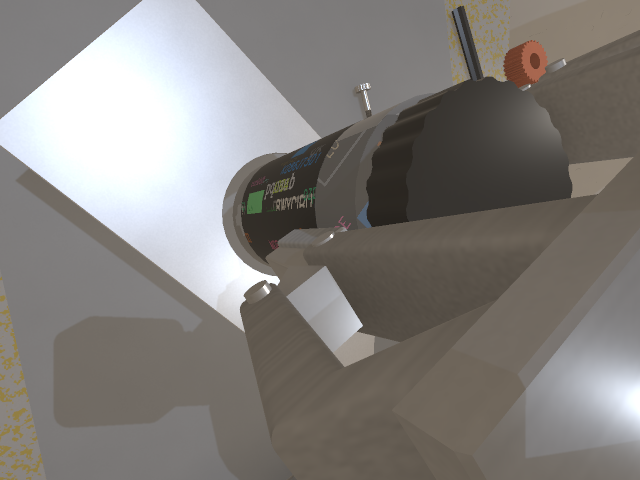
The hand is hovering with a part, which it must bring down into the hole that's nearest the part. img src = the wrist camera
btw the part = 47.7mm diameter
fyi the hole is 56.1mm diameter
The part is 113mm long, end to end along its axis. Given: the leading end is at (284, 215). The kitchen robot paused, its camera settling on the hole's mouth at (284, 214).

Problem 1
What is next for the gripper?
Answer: It's lined up and straight, so guide it straight in.
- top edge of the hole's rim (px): (278, 152)
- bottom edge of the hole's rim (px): (289, 275)
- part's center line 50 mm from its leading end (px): (339, 210)
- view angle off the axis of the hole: 21.1°
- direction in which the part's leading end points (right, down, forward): [-0.45, -0.03, 0.90]
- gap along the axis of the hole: 2.9 mm
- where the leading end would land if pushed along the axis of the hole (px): (282, 215)
